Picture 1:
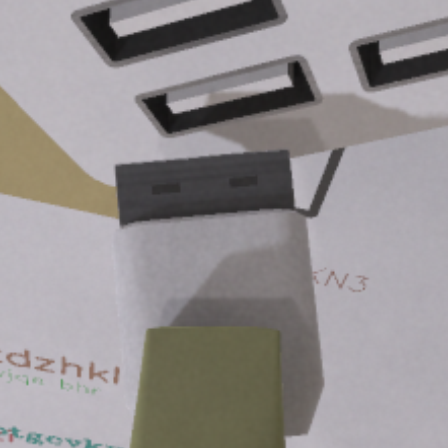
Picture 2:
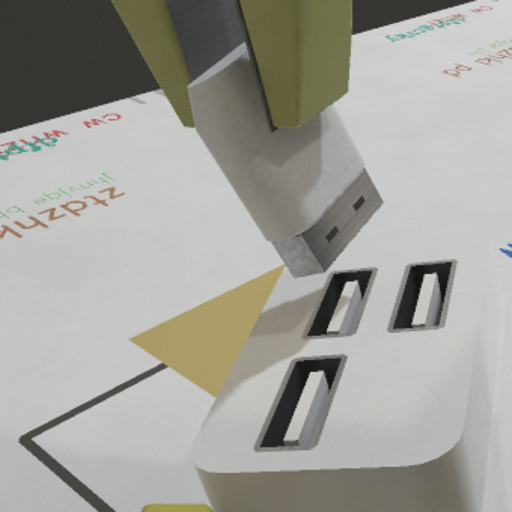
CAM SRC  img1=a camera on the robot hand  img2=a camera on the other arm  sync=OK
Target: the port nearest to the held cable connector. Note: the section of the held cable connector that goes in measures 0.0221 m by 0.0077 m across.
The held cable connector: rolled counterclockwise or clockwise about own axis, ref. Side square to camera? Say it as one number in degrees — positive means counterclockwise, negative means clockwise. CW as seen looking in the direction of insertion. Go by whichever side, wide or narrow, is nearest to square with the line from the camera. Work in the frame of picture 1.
1
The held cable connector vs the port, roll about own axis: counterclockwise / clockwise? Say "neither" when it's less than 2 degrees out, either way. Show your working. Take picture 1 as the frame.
Across its tip, its midline runs from (118, 173) to (287, 158)
Matched to the port, that would run from (128, 182) to (283, 148)
So it's rolled about 21° clockwise
So: Clockwise
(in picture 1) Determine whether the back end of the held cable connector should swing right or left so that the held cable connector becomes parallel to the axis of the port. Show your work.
Tip at (203, 166)
20 mm back along its center line: (218, 316)
If it were straight, that would be at (198, 305)
The difference has a component of 19.8 px right
At about 8.0 px/mm, that's 19.8 / 8.0 = 2.5 mm
Its back end leans asin(2.5 / 20) = 7° that way, so its tip points left
So: Left
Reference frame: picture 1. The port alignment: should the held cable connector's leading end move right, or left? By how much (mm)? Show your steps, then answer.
Tip at (203, 166), port at (228, 99)
Gap along the axis ≈ 11.3 mm
Pushed straight in, it lands at (205, 95)
Its miss has a component of 23.0 px left
Scale that way ≈ 7.36 px/mm
Offset = 23.0 / 7.36 = 3.1 mm
So: Right, 3.1 mm
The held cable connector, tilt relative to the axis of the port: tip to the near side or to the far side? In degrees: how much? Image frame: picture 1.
Near side, 15 degrees
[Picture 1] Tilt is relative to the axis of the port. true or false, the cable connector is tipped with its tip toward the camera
true
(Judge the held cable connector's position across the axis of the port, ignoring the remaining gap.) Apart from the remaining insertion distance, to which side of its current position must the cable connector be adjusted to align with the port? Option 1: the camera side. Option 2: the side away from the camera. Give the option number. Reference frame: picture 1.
2
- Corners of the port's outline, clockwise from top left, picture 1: (141, 99), (298, 60), (316, 100), (167, 134)
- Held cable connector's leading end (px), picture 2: (340, 240)
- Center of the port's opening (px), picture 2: (341, 301)
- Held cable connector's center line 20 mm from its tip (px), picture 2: (283, 143)
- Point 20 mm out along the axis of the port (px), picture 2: (316, 203)
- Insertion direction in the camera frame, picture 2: [0.20, 0.81, 0.54]
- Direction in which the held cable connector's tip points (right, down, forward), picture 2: [0.47, 0.76, 0.46]
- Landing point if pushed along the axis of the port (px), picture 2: (354, 293)
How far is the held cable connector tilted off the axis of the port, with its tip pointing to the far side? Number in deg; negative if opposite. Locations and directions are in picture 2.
-5
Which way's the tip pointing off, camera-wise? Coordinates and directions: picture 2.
Toward the camera.
